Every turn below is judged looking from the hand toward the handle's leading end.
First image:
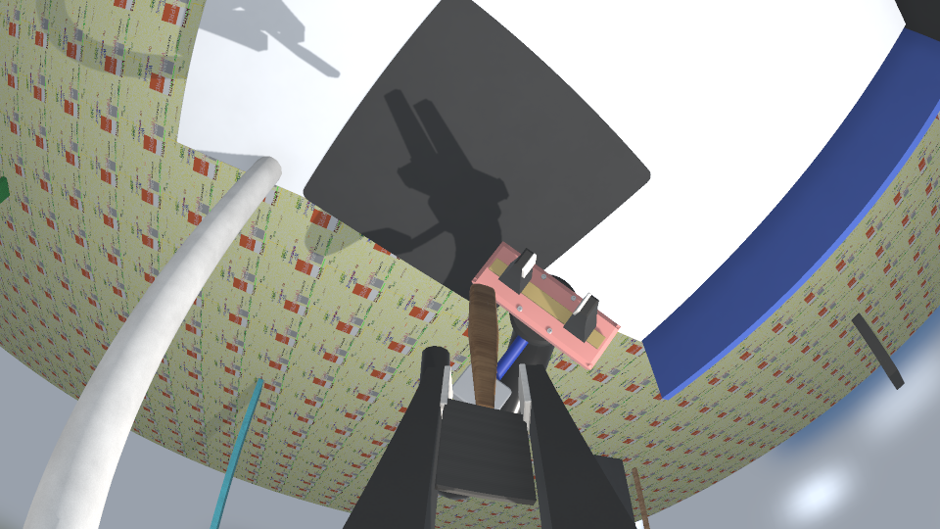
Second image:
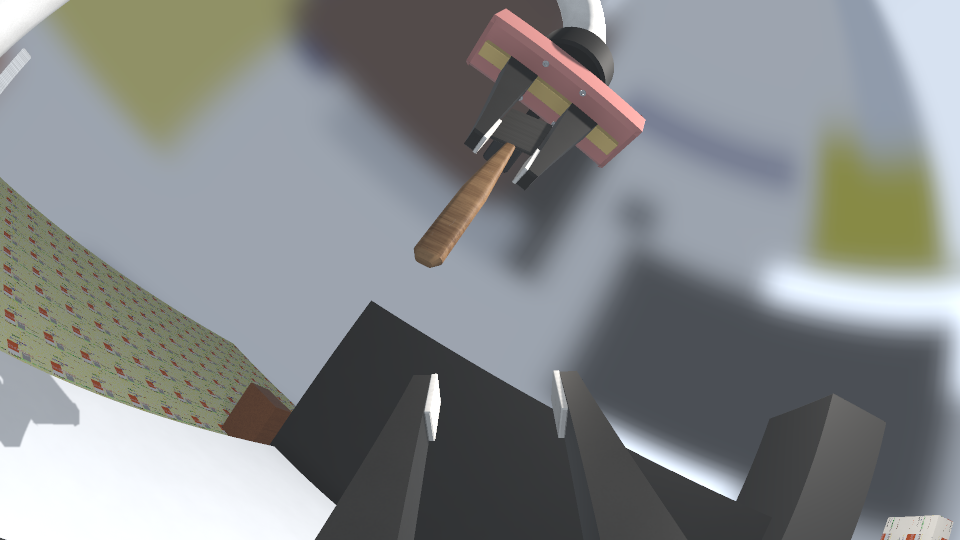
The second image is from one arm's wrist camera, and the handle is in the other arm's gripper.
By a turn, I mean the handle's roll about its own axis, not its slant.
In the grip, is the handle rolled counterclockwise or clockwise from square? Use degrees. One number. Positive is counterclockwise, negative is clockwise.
-18.5
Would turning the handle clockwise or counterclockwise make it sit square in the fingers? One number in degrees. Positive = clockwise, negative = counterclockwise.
-18.5
